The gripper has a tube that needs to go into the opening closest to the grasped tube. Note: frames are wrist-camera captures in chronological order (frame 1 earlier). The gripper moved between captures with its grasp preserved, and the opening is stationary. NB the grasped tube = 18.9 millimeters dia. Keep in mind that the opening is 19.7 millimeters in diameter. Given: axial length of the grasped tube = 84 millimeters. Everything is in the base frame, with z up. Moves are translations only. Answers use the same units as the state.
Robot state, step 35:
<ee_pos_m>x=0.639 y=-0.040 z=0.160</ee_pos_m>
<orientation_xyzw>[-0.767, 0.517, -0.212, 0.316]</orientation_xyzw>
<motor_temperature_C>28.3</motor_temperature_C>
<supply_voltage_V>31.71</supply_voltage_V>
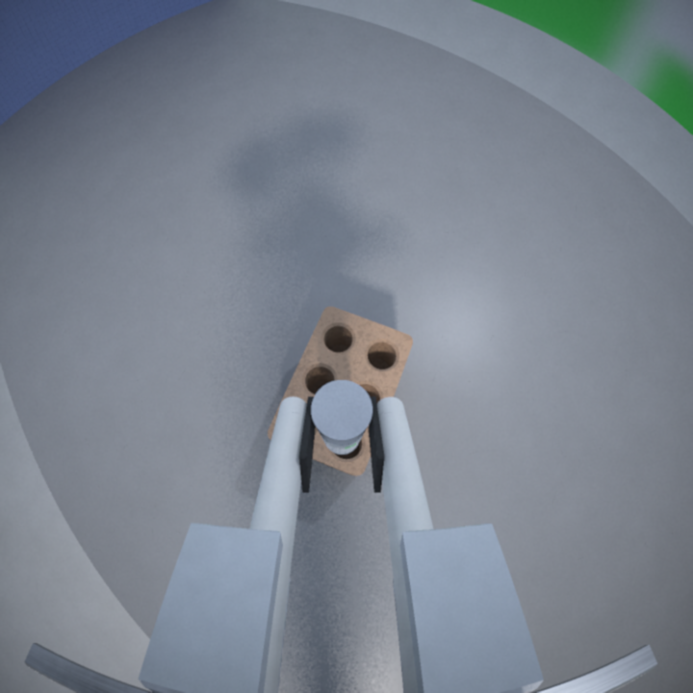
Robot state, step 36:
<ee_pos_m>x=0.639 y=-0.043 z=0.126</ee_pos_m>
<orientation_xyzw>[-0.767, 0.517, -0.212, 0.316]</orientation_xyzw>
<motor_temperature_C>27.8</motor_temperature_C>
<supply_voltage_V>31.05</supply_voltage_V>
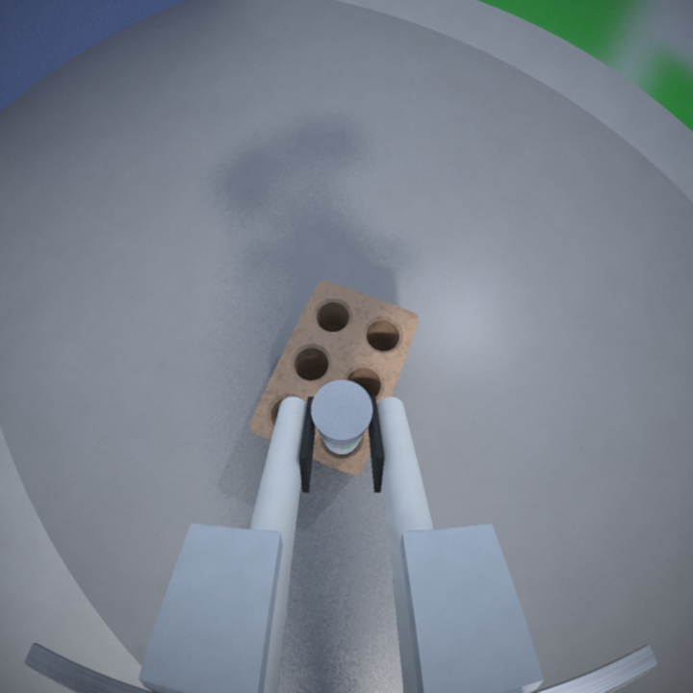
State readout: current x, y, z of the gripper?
x=0.639 y=-0.043 z=0.126

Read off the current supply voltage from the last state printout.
31.05 V
